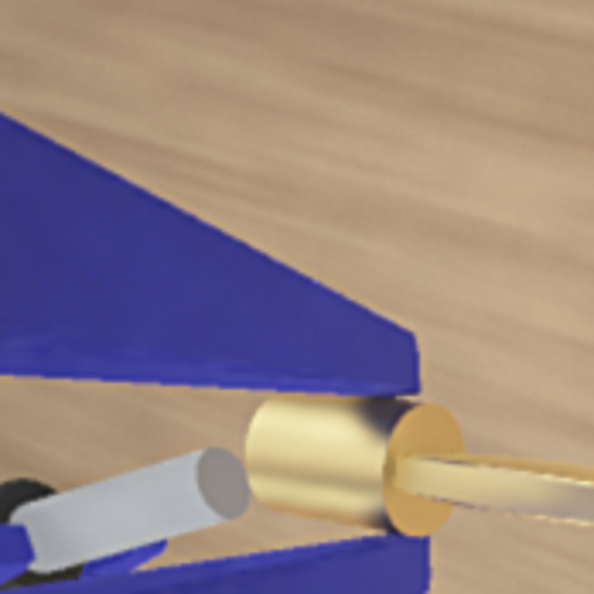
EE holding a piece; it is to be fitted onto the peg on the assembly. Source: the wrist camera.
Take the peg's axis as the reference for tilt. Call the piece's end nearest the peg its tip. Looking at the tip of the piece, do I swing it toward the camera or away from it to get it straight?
Toward

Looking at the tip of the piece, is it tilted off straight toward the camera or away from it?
Away

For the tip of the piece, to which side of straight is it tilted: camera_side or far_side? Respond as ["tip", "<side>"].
["tip", "far_side"]

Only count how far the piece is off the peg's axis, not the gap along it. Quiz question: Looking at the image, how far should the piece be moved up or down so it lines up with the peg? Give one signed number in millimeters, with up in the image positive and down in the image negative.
-1.1 mm

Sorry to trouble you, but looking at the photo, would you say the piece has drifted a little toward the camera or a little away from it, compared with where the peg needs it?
toward

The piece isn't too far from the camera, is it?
No, it isn't.

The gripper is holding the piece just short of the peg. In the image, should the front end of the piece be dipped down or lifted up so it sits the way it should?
down

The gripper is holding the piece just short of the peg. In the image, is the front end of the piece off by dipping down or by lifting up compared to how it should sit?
up
